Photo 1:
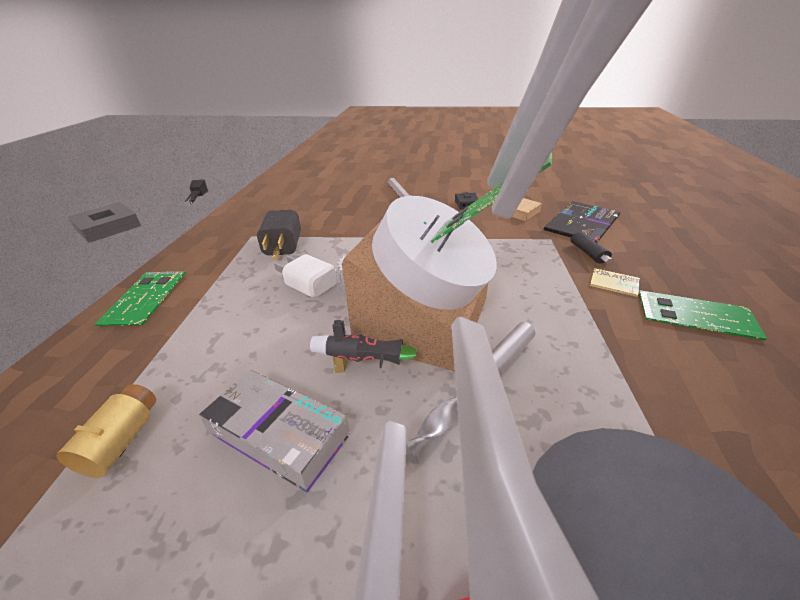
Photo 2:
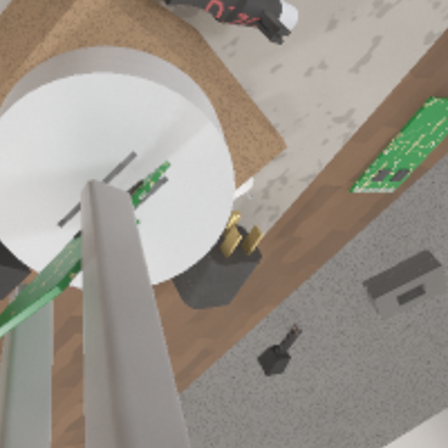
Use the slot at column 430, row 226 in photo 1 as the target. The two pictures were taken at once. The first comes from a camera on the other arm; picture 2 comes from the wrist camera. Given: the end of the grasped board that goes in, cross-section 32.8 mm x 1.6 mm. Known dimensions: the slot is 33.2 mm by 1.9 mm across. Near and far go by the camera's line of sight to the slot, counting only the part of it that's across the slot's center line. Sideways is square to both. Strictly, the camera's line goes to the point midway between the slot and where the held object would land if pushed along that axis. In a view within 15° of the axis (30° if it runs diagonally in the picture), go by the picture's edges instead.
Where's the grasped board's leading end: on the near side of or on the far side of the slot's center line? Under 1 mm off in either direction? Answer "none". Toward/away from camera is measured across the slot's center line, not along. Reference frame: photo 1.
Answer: near side
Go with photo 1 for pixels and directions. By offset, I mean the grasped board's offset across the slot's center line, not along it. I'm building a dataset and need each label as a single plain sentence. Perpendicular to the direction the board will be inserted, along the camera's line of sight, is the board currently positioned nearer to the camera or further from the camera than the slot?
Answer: It is positioned nearer to the camera.
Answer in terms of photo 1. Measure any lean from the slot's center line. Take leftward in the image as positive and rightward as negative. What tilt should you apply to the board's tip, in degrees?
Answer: -21°
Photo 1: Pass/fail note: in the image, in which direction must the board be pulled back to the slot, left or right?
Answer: Left
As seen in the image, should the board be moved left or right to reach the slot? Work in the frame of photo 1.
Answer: Left
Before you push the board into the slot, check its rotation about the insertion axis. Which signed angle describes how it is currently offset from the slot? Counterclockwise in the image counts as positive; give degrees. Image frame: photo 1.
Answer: -2°
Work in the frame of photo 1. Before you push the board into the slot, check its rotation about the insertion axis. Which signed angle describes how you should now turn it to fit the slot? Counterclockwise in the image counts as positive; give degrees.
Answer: +2°
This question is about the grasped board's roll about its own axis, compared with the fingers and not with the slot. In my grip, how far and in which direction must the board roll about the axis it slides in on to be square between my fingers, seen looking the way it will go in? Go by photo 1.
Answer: 13° counterclockwise
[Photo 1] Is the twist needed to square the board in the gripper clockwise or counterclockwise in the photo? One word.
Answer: counterclockwise
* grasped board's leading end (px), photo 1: (438, 232)
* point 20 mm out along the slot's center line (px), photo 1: (447, 199)
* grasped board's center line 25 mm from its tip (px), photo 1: (476, 207)
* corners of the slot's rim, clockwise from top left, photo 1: (437, 214), (440, 216), (422, 240), (419, 238)
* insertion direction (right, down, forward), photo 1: [-0.42, 0.60, 0.68]
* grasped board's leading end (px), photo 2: (126, 196)
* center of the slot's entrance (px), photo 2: (126, 214)
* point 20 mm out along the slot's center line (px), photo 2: (126, 258)
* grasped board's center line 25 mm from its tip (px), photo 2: (91, 234)
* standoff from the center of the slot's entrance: 4.3 mm
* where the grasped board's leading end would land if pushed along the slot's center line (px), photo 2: (126, 187)
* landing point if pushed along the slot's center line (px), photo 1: (435, 237)
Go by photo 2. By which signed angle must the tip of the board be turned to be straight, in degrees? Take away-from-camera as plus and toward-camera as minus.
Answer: -9°
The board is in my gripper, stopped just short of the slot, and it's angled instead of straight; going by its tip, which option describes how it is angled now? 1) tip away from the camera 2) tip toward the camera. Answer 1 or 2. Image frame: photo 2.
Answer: 1
